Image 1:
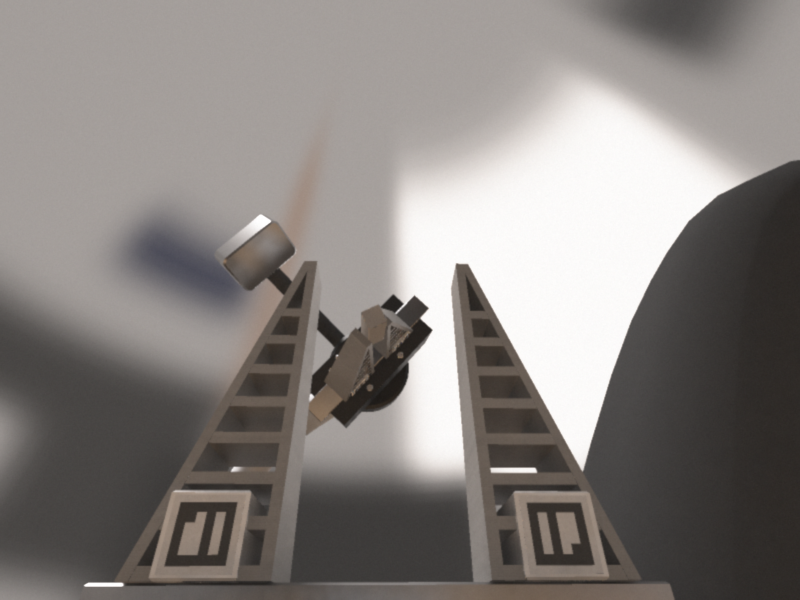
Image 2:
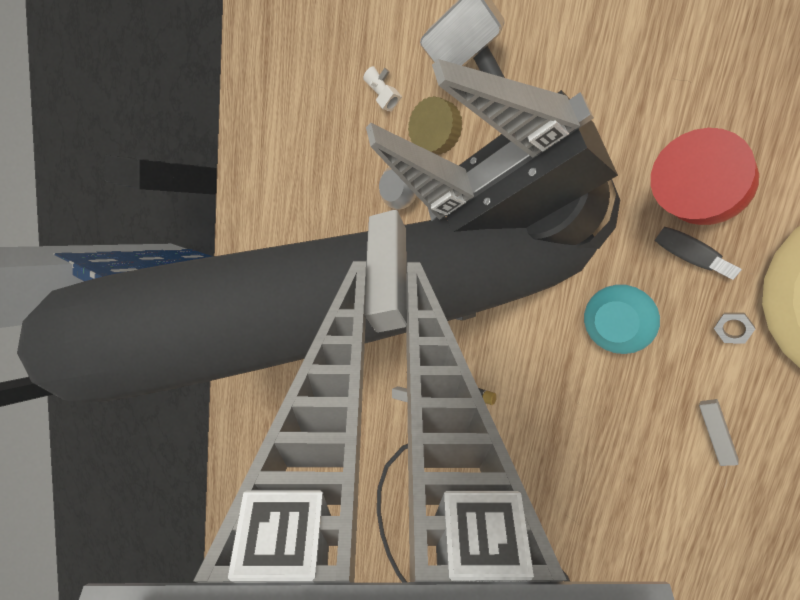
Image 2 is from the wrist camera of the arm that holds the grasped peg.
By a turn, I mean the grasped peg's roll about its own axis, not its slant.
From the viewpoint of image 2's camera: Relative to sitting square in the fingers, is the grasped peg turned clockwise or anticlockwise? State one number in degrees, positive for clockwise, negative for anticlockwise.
-21

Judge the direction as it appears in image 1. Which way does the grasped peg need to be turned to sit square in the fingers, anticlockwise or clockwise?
Anticlockwise
